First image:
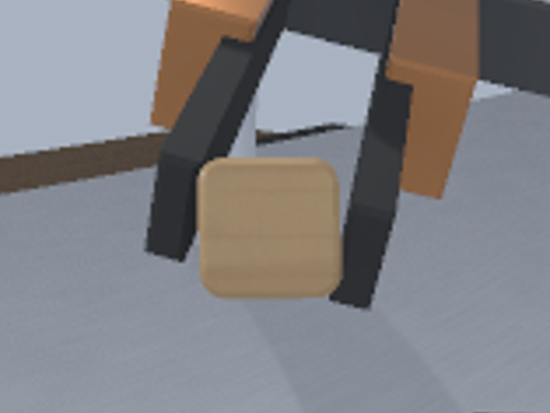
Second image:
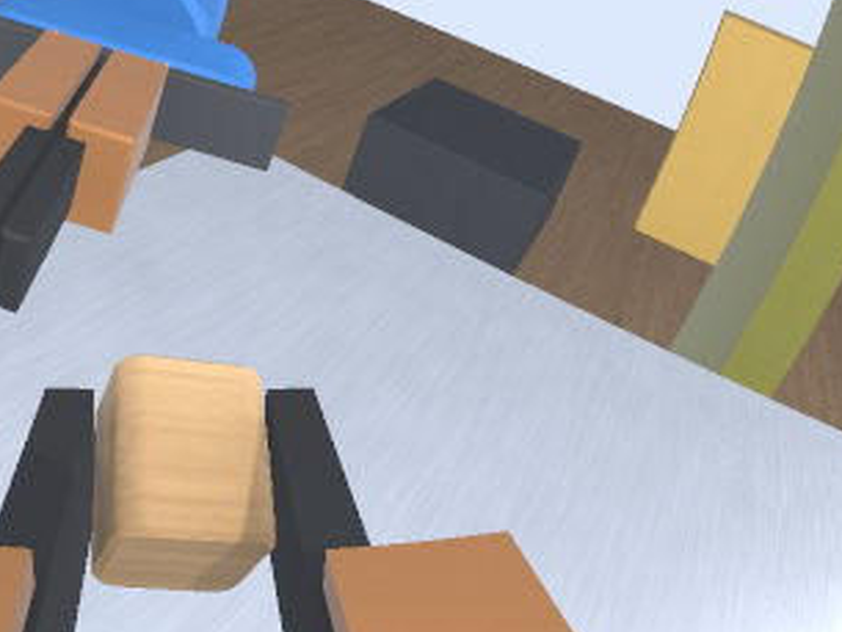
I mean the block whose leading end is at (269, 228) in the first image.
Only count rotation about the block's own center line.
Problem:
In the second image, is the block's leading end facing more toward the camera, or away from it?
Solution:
Away
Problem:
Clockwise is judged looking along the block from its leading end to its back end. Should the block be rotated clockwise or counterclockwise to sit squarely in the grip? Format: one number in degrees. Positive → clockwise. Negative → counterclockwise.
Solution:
15
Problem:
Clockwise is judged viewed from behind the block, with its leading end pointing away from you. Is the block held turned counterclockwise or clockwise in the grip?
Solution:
Clockwise
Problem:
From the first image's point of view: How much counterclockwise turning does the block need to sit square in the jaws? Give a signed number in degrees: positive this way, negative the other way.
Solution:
-15
